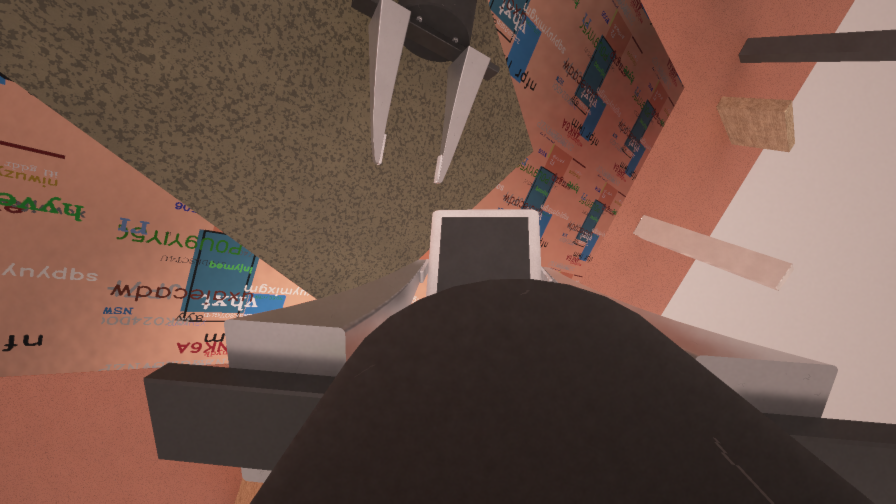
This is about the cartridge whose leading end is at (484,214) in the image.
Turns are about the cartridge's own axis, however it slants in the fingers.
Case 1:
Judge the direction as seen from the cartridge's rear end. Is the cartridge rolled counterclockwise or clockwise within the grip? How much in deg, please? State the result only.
Counterclockwise, 5°
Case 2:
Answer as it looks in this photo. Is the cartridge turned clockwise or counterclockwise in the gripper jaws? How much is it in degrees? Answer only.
Counterclockwise, 5°
